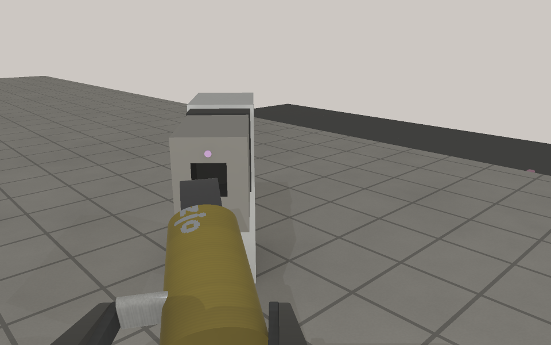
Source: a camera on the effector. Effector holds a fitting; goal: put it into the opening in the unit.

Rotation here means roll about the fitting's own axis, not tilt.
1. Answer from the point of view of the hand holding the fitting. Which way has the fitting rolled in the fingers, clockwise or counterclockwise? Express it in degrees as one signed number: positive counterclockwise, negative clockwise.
-2.3
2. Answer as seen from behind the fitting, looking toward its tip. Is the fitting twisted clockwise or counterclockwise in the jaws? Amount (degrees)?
clockwise, 2.3°
